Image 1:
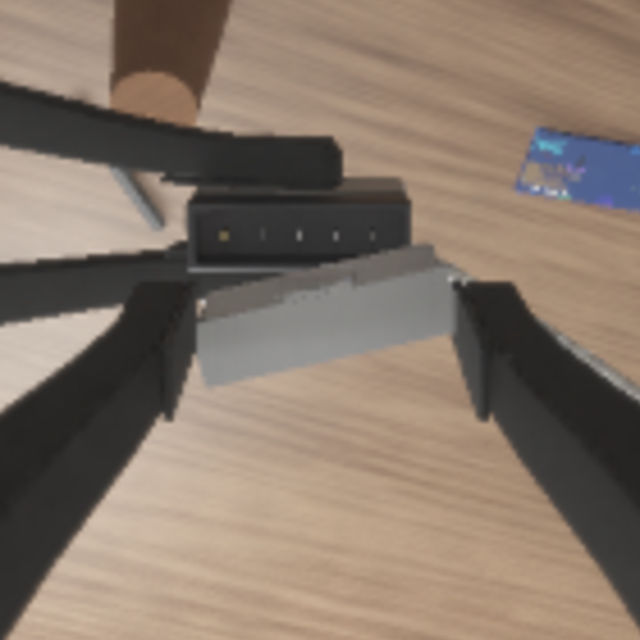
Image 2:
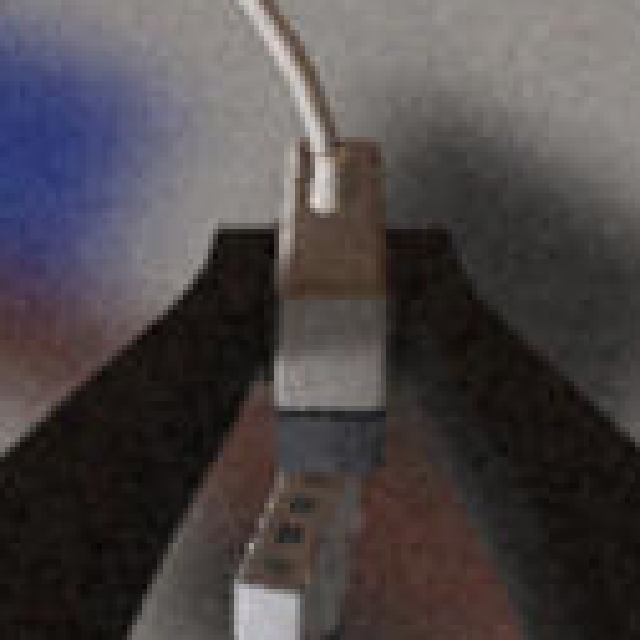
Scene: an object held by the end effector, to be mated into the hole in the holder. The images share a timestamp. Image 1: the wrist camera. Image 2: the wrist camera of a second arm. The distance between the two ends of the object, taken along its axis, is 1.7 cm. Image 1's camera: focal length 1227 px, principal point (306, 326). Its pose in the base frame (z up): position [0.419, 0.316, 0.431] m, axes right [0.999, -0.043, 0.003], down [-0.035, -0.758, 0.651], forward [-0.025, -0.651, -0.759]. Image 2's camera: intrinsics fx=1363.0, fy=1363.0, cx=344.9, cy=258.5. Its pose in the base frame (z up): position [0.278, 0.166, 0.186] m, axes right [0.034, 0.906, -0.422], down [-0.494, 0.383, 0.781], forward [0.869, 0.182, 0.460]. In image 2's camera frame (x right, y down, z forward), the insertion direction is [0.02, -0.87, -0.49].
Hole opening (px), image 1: (298, 237)
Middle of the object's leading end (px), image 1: (324, 294)
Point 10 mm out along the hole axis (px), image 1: (297, 251)
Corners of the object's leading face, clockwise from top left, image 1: (205, 292), (431, 240), (444, 296), (220, 347)
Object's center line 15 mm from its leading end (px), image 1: (324, 324)
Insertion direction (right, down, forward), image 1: [0.01, -0.29, 0.96]
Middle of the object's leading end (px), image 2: (302, 504)
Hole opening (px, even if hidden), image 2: (331, 380)
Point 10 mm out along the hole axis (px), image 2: (330, 447)
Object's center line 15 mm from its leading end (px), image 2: (302, 590)
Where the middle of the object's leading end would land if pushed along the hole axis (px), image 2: (303, 360)
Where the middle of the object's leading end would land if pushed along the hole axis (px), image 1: (324, 258)
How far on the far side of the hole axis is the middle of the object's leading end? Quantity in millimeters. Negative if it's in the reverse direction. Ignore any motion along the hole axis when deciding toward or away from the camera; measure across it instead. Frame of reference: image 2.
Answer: 4
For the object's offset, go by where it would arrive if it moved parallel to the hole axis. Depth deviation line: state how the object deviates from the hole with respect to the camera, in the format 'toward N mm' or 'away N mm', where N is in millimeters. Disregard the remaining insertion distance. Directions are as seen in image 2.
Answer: away 4 mm
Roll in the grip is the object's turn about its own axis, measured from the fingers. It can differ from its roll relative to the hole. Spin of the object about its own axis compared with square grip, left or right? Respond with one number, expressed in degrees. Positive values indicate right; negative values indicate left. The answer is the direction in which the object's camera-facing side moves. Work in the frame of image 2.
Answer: -13
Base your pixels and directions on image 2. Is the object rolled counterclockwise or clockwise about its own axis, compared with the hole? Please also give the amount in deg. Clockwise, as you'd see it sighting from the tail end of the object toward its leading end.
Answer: Counterclockwise, 13 degrees
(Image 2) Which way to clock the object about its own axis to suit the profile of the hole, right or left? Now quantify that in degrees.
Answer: Right, 13 degrees
